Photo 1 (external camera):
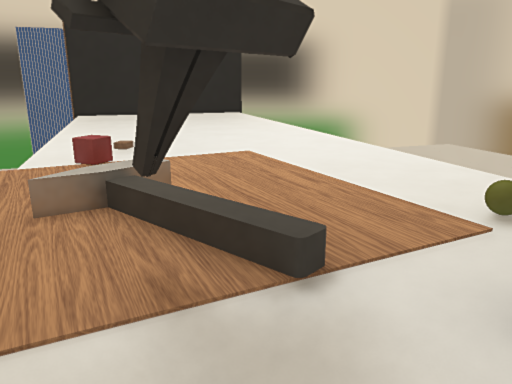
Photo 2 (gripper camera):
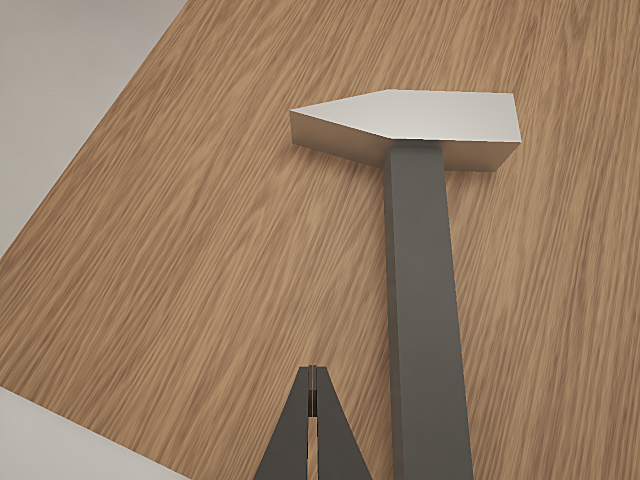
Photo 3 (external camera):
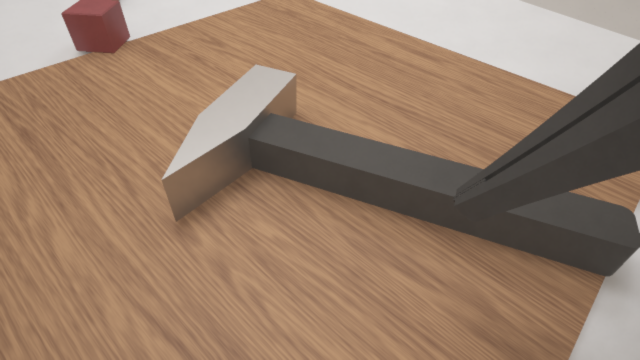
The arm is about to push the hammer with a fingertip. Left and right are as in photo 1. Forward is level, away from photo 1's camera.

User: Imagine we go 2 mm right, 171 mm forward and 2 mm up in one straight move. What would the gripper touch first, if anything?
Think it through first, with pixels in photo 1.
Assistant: Path of the gripper's tip: (143, 171) to (191, 132)
Height above the table: 55 mm to 58 mm
Nothing is in the way.
Answer: Nothing
